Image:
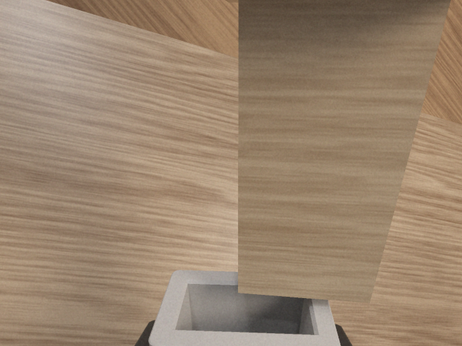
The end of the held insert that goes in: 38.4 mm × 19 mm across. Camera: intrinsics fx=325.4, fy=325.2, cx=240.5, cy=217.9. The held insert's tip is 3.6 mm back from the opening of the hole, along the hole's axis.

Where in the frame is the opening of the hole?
(245, 304)
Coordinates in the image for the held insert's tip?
(301, 277)
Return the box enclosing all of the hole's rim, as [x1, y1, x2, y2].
[174, 281, 314, 332]
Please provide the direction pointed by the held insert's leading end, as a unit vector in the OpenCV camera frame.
[0.00, 0.87, 0.49]
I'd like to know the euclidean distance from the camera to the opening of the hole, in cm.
10.2 cm
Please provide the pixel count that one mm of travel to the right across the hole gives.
3.3
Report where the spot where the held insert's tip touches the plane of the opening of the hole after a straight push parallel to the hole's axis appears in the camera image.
(299, 285)
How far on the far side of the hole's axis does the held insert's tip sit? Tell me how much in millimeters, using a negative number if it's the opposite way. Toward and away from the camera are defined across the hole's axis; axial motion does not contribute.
+10.9
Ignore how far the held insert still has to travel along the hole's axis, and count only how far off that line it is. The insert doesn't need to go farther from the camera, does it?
No, it doesn't.
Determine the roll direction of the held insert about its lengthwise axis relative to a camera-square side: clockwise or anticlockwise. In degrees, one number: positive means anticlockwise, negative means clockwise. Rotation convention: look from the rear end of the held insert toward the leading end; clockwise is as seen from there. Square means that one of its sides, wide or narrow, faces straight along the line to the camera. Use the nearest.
+7.4
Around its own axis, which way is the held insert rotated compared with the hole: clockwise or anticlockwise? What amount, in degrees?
clockwise, 3.7°
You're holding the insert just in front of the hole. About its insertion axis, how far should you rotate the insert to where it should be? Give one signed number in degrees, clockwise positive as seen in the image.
-3.7°
